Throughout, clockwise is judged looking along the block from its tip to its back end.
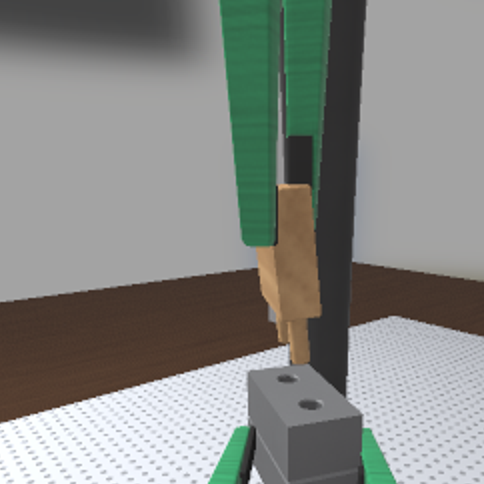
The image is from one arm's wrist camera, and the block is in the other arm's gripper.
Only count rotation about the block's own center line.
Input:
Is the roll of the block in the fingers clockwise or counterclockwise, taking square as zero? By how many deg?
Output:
clockwise, 30.1°
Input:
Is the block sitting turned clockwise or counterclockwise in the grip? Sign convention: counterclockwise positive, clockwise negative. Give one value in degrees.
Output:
-30.1
